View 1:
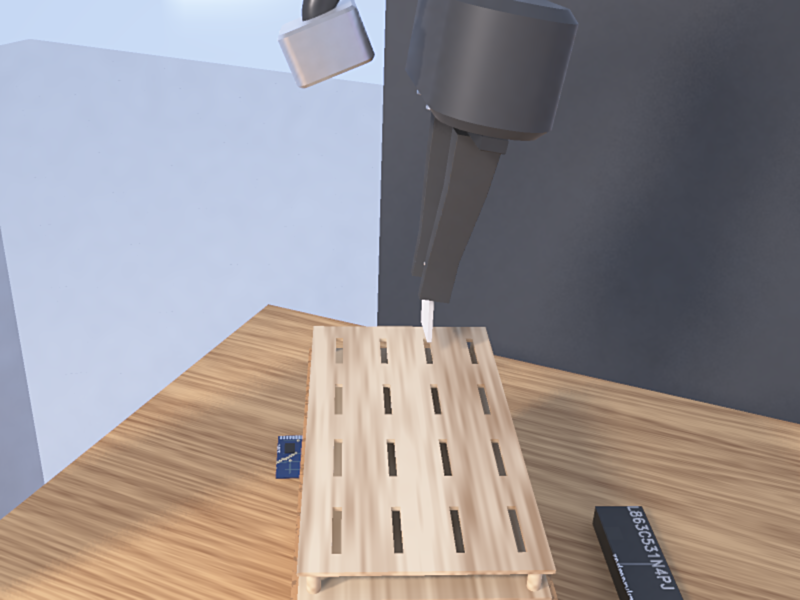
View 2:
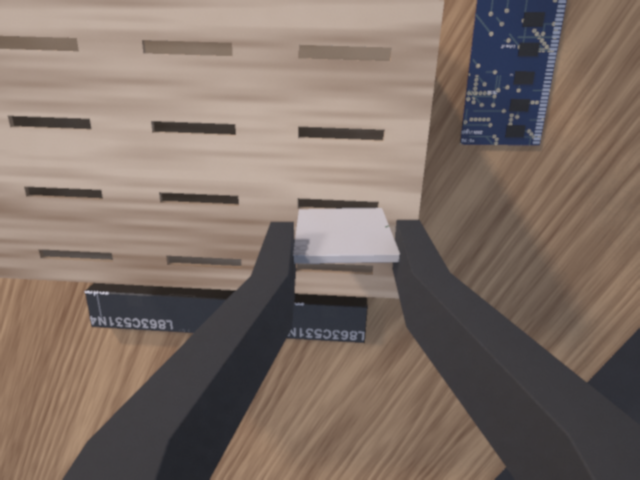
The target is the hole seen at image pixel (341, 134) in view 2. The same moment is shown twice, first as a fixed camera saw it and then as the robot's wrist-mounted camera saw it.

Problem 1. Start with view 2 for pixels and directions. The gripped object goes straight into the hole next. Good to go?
Not yet. Tilt the gripped object's tail end 3° left, pivoting on its leading end. Roll it 2° clockwise, as seen from its tail end. Shift the gripped object 20.6 mm toward the top of the picture. Then push it straight in.
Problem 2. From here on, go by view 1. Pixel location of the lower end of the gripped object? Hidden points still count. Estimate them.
[426, 331]
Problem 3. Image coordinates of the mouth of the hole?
[383, 350]
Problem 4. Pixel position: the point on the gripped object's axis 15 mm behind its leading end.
[427, 303]
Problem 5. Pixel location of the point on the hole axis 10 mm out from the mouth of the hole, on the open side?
[384, 332]
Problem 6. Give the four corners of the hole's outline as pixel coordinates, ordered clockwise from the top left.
[379, 338], [386, 338], [388, 363], [381, 363]
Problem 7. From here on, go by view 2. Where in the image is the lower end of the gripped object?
[340, 211]
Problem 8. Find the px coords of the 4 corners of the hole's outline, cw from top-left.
[298, 126], [384, 129], [383, 141], [297, 138]
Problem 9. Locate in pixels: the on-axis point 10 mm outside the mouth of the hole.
[340, 140]
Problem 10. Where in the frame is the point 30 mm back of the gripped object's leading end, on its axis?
[345, 255]
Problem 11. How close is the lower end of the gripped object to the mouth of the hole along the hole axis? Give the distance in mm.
10.3 mm
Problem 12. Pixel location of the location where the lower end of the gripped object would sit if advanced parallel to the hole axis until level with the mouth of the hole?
[340, 201]
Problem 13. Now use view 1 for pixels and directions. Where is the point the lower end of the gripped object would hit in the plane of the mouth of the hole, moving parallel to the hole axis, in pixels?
[425, 349]
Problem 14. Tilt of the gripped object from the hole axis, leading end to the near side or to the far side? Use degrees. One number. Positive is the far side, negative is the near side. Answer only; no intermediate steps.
-3
